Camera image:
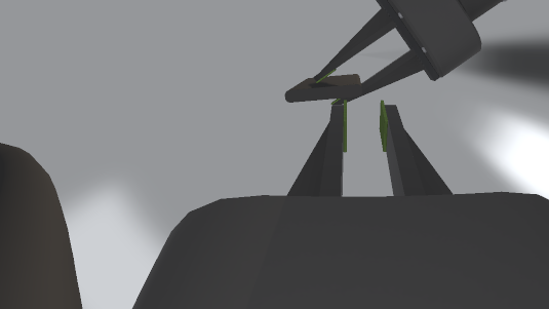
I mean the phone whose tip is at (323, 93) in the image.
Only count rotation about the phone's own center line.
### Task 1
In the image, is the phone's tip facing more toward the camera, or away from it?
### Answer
toward

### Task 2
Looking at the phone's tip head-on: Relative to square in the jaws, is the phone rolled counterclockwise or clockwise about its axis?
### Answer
clockwise
